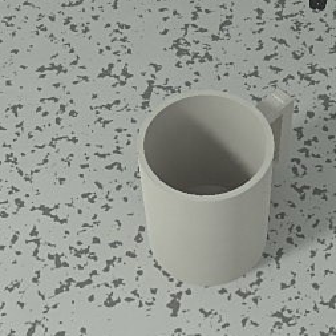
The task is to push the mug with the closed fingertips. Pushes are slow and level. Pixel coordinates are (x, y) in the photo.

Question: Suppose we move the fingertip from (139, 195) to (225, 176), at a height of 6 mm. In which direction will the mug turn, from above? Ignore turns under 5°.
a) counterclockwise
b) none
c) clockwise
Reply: c
